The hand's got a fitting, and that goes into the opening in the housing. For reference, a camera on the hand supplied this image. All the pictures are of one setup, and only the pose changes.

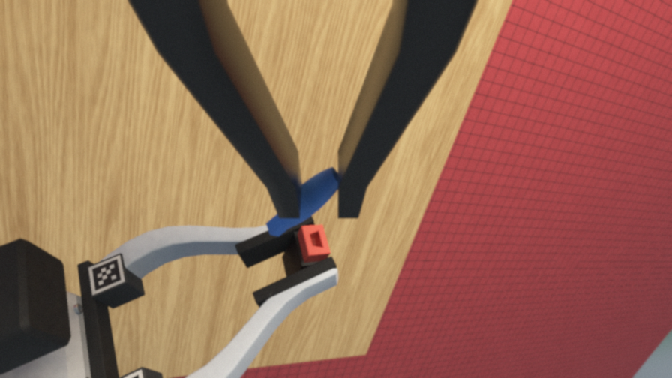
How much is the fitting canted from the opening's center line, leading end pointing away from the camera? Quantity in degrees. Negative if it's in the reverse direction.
-10
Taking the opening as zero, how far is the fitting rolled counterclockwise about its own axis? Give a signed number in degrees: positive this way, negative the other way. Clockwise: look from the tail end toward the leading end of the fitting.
14
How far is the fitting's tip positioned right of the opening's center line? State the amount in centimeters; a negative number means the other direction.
-2.1
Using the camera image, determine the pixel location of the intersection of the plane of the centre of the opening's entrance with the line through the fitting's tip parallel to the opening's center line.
x=267, y=240
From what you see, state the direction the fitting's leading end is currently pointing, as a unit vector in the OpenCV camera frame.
[-0.65, 0.51, 0.57]

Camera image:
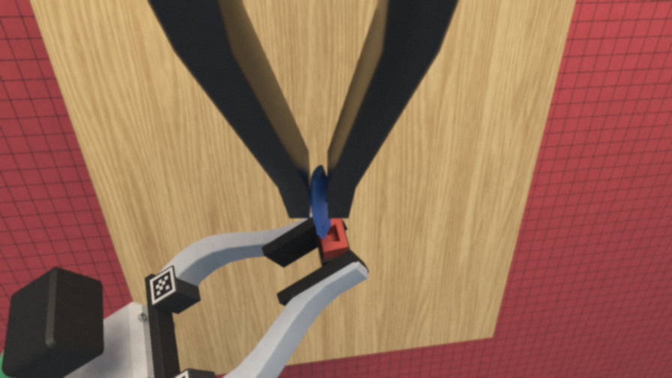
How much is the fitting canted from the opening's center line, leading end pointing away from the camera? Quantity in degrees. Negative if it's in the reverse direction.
0
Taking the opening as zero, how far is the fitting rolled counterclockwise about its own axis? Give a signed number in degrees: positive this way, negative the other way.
-36
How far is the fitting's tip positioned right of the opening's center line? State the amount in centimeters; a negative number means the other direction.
-0.4
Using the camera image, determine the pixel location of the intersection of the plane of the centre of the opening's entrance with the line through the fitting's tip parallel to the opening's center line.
x=323, y=231
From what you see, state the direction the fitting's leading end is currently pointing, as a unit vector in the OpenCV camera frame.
[0.03, 0.57, 0.82]

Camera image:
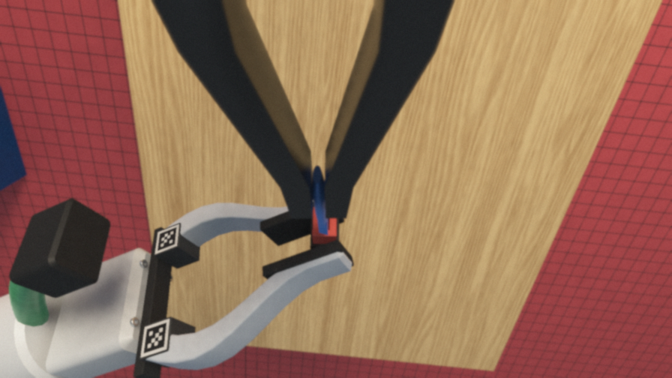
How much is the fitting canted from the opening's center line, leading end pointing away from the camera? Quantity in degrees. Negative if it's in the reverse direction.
4
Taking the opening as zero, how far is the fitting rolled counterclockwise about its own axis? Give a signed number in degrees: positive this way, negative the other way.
0
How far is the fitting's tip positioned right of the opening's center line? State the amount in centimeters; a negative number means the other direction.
0.0
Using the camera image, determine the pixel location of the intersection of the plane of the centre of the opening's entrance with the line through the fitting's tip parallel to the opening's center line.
x=323, y=231
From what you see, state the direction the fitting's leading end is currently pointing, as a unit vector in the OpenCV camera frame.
[0.03, 0.52, 0.85]

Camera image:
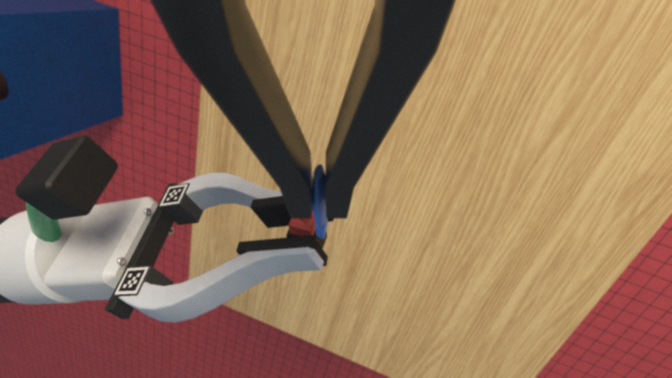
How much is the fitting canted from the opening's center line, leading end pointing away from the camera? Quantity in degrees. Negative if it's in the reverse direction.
0
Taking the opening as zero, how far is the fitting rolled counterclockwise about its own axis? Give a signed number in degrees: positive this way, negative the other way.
6
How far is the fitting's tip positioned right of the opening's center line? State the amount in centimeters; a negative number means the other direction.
0.7
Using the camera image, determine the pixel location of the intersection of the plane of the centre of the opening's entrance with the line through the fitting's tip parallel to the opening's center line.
x=321, y=231
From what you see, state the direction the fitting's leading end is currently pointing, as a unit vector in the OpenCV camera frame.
[0.00, 0.58, 0.82]

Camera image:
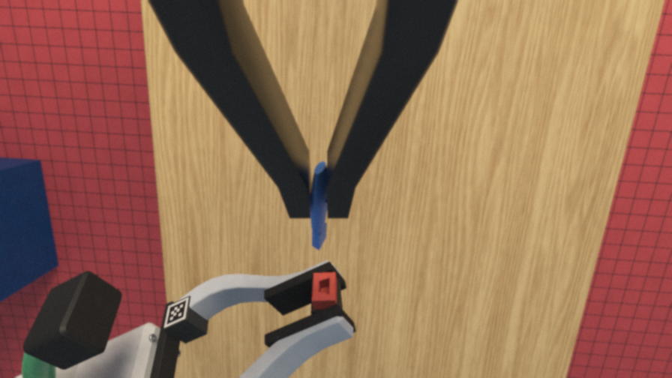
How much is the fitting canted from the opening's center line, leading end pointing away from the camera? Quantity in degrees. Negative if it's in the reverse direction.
1
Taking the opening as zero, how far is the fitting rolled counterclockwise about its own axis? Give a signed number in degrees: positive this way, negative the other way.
-20
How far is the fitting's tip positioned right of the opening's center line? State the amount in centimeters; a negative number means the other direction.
0.1
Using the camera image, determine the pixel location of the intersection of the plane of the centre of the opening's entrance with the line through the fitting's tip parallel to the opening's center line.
x=324, y=278
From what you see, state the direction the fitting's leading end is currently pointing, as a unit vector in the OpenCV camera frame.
[-0.04, 0.73, 0.68]

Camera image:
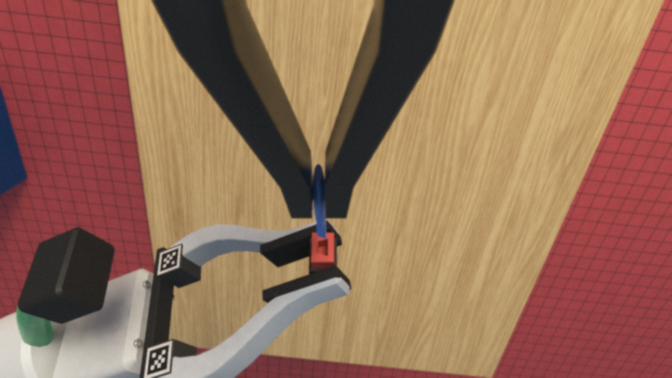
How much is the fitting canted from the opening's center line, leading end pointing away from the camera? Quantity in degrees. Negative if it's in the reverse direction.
0
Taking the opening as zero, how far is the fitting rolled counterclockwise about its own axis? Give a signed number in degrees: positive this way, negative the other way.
0
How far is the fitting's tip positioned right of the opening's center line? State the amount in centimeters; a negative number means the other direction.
0.0
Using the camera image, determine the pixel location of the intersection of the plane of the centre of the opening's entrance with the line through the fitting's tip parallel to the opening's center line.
x=322, y=246
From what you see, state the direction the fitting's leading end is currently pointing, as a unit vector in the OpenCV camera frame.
[0.00, 0.58, 0.82]
